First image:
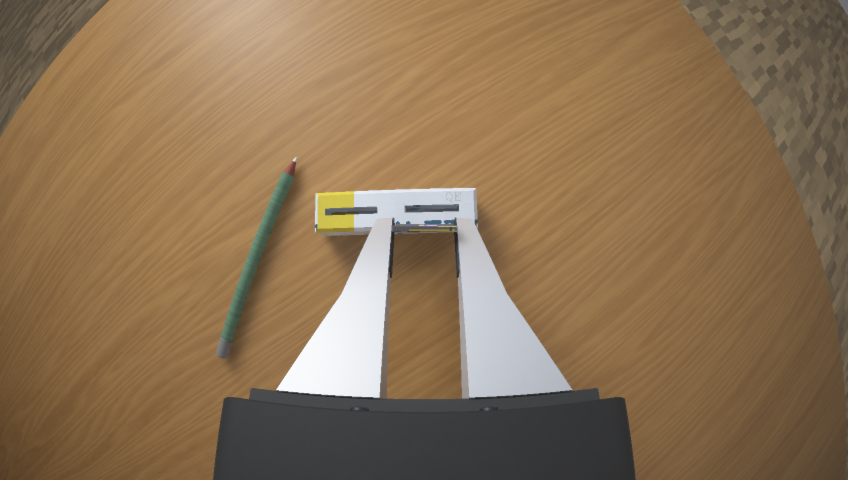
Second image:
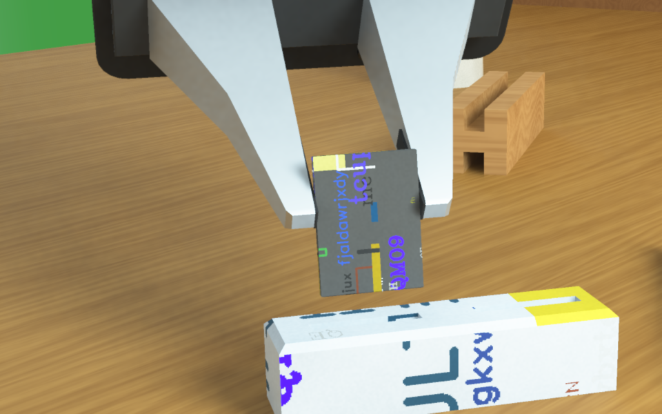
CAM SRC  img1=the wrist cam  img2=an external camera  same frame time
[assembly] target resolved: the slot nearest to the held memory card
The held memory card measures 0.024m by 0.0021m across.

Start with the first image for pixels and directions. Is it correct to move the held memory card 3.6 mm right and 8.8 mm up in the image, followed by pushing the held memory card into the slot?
Not yet. Tilt the held memory card's upper end 8 degrees up in the image, pivoting on its leading end. Then make that move, and slide it straight in.
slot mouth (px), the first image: [431, 208]
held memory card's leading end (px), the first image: [424, 226]
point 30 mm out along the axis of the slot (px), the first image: [433, 195]
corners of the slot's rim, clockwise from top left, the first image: [404, 205], [458, 204], [459, 211], [404, 212]
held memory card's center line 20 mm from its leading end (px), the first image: [424, 227]
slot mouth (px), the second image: [365, 321]
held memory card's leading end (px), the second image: [372, 291]
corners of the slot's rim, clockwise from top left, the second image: [308, 324], [418, 312], [422, 318], [311, 330]
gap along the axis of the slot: 3.7 mm
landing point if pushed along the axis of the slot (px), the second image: [372, 306]
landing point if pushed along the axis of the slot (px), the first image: [424, 227]

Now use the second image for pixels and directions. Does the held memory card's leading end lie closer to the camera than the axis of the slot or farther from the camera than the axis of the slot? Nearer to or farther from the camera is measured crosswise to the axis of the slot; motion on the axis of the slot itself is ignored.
farther
